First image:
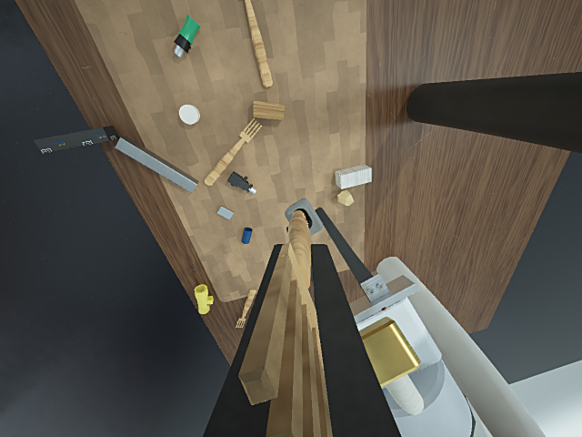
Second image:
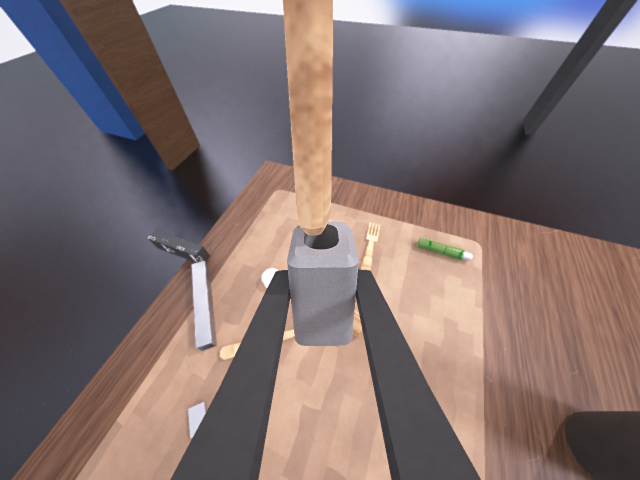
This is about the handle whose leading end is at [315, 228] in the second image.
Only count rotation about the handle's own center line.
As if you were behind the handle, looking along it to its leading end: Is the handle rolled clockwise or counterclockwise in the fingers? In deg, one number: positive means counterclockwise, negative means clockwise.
20
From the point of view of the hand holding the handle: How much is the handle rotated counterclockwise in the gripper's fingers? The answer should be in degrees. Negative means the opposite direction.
20
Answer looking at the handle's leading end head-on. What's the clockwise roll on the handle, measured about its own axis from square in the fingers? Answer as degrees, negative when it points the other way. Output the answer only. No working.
20
